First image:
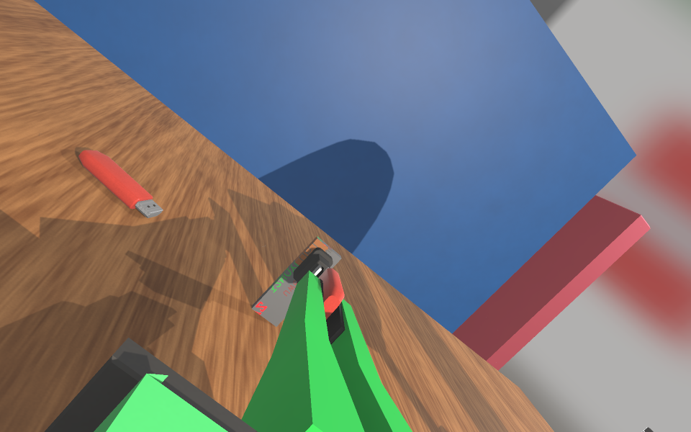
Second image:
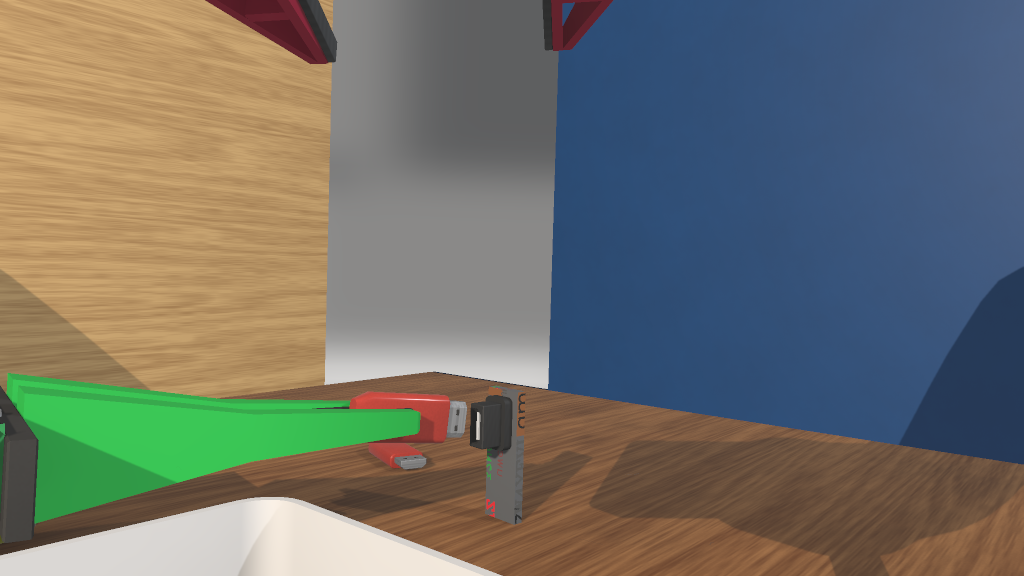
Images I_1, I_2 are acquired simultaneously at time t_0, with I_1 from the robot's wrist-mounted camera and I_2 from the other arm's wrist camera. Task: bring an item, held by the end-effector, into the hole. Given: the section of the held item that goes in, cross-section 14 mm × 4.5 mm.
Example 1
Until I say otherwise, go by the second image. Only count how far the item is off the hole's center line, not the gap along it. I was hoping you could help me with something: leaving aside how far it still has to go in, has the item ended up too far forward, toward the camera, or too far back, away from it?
forward

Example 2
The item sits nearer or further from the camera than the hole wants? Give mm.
Nearer, 3 mm.

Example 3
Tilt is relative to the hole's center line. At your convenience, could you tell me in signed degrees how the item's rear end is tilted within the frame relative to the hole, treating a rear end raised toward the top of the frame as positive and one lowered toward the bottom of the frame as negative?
+8°

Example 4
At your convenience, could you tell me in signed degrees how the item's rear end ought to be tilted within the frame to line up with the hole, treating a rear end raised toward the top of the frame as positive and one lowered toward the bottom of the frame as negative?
-8°

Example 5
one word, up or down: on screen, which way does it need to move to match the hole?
down

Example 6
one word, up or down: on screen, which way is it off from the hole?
up

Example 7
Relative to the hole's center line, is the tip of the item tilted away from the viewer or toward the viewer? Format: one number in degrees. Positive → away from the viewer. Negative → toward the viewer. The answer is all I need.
-6

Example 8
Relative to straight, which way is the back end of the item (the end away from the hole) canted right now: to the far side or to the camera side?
Far side
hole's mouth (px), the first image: (313, 276)
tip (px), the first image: (322, 280)
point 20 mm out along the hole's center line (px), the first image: (315, 294)
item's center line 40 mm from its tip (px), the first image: (325, 304)
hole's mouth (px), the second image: (476, 426)
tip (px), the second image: (463, 419)
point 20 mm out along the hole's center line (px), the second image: (436, 432)
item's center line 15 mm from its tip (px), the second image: (430, 418)
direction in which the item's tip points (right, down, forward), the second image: [0.81, 0.12, 0.58]
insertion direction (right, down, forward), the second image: [0.73, 0.00, 0.69]
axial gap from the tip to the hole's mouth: 8 mm
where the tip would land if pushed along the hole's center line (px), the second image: (479, 417)
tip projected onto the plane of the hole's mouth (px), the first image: (321, 273)
